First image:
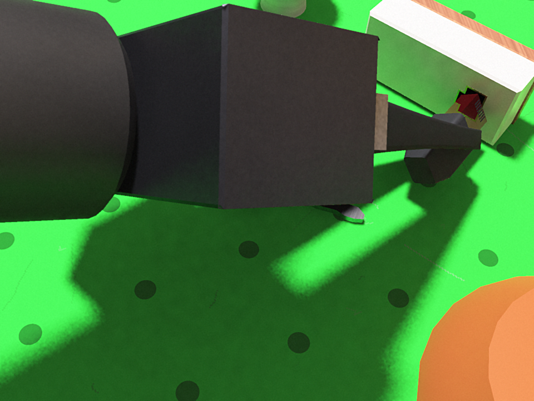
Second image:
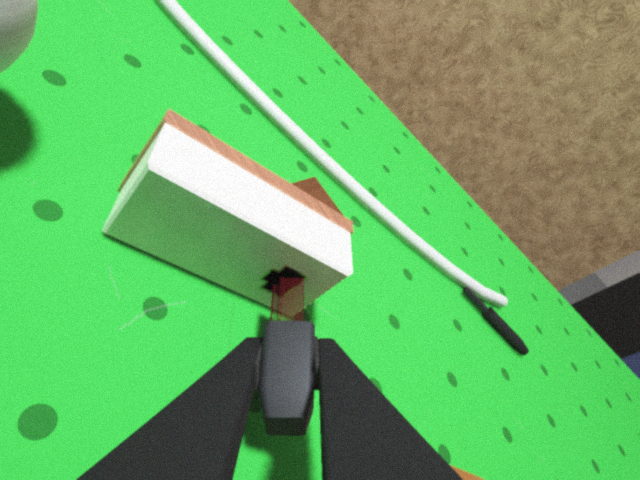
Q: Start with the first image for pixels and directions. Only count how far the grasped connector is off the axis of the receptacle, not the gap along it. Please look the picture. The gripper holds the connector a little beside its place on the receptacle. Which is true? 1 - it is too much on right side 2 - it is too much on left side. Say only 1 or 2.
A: 1
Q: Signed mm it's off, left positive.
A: -1.8 mm
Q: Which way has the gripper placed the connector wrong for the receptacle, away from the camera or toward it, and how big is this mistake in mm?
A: Toward the camera, 2.0 mm.
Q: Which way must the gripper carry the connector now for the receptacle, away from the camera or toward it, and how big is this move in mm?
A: Away from the camera, 2.0 mm.
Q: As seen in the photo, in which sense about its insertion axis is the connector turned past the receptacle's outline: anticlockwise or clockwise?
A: anticlockwise
